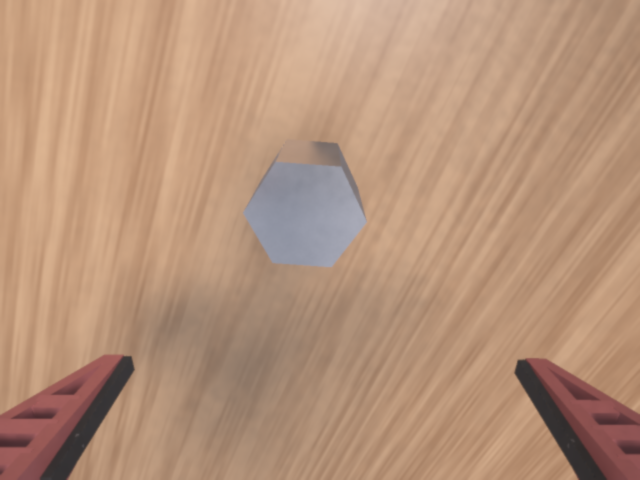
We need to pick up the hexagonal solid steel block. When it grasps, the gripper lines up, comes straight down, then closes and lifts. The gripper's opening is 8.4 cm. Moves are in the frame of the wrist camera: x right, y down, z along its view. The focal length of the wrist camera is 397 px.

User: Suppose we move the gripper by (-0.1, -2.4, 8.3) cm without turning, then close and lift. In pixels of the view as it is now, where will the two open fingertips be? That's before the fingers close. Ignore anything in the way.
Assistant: (222, 247) and (417, 248)

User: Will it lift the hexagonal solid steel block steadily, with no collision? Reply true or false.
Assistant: false

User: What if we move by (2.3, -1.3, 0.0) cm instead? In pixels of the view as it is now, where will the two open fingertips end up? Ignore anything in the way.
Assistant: (236, 305) and (617, 308)

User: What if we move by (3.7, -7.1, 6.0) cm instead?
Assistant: (307, 122) and (534, 122)

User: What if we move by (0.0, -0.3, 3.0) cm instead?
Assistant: (181, 320) and (464, 322)

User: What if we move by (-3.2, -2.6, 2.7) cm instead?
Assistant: (68, 243) and (359, 244)

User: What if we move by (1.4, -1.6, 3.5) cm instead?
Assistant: (232, 276) and (503, 278)
